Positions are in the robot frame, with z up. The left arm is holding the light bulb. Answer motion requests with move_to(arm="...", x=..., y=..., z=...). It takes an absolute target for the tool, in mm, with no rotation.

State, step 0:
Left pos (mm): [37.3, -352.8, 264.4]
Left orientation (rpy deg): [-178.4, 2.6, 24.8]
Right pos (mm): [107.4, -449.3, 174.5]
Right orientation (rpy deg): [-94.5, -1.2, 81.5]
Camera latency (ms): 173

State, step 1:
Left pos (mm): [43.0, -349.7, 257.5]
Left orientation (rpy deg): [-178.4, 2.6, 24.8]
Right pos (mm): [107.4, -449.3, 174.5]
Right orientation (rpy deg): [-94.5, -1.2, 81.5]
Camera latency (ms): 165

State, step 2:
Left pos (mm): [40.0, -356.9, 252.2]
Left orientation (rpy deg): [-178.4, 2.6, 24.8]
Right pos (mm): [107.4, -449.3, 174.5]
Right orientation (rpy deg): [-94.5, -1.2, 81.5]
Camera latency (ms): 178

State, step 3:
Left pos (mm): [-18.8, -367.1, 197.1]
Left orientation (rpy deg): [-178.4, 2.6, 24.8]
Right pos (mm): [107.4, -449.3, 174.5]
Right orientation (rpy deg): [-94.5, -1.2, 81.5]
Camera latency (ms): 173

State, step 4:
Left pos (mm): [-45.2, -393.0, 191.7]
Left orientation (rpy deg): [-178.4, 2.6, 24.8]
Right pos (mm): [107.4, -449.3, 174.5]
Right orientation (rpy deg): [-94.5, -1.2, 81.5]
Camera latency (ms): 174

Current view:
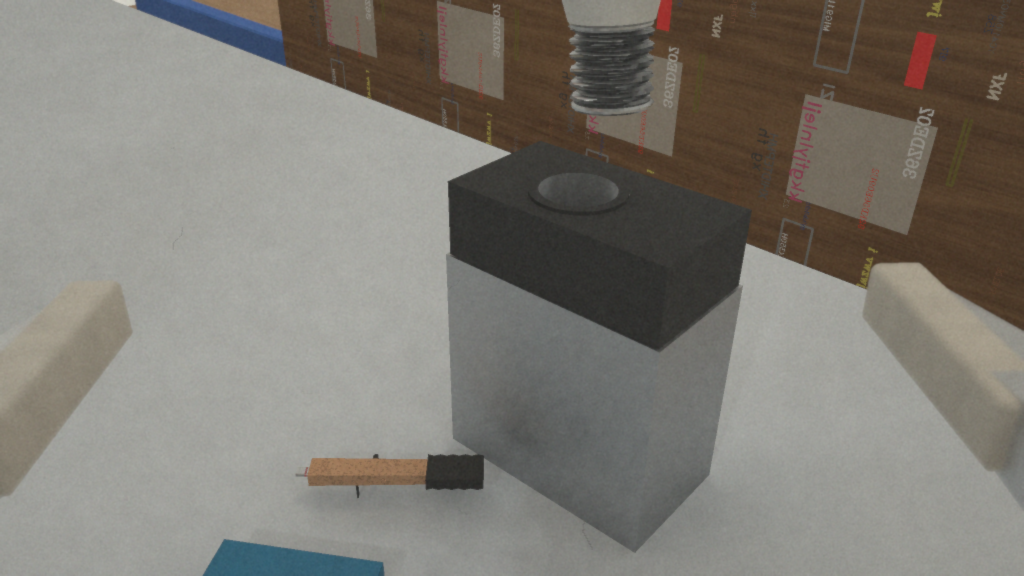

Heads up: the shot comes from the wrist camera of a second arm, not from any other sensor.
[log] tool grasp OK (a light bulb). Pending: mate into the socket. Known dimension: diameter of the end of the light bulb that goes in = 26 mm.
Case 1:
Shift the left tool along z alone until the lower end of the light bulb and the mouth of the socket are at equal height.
move_to(arm="left", x=-45.2, y=-393.0, z=161.3)

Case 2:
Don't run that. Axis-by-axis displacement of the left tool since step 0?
[-82.5, -40.2, -72.7]

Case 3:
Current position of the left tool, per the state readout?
[-45.2, -393.0, 191.7]

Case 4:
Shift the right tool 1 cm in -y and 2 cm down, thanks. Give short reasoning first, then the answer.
Now at [107.4, -449.3, 174.5]
Move by [0.0, -10.0, -20.0]
x: 107.4 + 0.0 = 107.4
y: -449.3 - 10.0 = -459.3
z: 174.5 - 20.0 = 154.5
Answer: move_to(arm="right", x=107.4, y=-459.3, z=154.5)
